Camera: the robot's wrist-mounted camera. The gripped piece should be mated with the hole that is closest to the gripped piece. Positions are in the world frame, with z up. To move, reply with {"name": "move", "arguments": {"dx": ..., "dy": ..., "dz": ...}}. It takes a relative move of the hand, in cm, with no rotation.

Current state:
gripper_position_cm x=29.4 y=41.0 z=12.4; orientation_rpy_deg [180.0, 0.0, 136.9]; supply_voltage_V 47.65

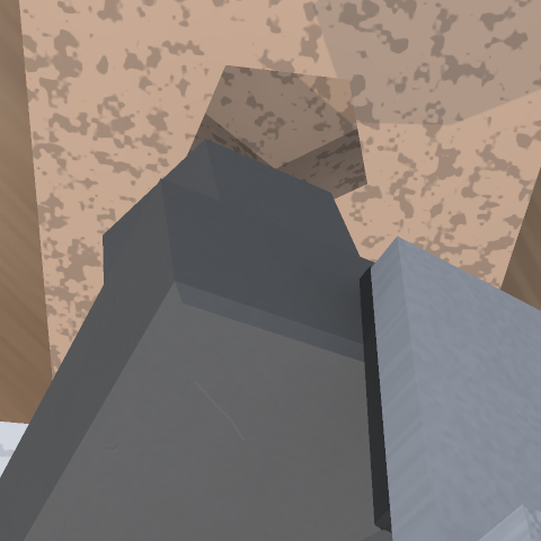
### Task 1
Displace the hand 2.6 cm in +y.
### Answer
{"name": "move", "arguments": {"dx": 0.0, "dy": 2.6, "dz": 0.0}}
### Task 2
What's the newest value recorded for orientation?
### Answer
[180.0, 0.0, 136.9]
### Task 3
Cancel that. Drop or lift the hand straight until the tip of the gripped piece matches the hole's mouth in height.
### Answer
{"name": "move", "arguments": {"dx": 0.0, "dy": 0.0, "dz": -3.6}}
